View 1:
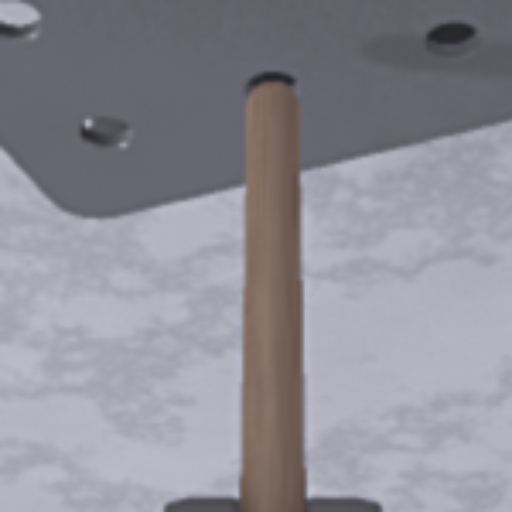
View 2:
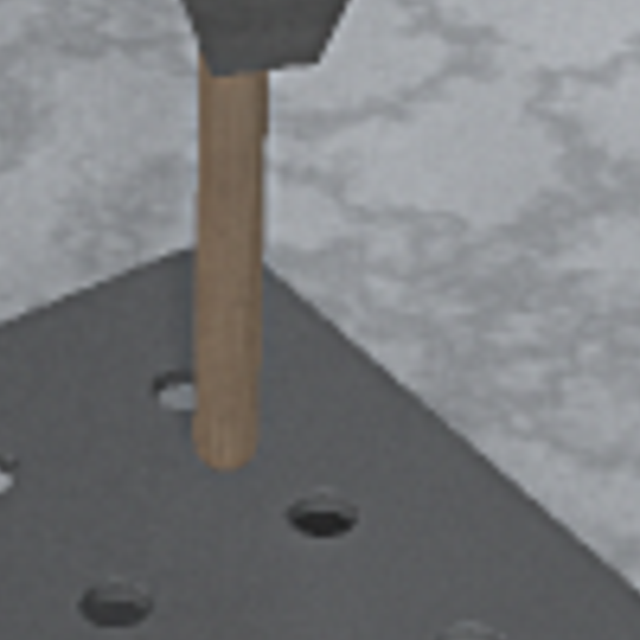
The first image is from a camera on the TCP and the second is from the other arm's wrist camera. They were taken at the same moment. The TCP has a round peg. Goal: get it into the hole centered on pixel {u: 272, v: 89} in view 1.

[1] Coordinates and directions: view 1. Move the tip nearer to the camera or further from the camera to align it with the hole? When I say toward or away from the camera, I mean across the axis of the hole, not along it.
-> further
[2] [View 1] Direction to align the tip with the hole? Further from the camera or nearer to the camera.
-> further
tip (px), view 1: [273, 88]
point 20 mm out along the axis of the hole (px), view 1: [272, 258]
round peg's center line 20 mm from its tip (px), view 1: [273, 271]
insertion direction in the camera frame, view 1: [0.00, -0.71, 0.70]
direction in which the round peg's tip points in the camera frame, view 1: [0.00, -0.71, 0.70]
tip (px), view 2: [225, 463]
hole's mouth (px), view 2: [322, 513]
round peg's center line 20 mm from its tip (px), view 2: [229, 252]
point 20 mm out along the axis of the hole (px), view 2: [331, 307]
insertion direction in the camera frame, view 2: [0.06, 0.69, 0.72]
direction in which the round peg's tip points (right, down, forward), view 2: [0.06, 0.69, 0.72]
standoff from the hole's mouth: 6.2 mm
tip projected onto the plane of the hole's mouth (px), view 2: [224, 525]
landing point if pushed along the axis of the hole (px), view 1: [273, 39]
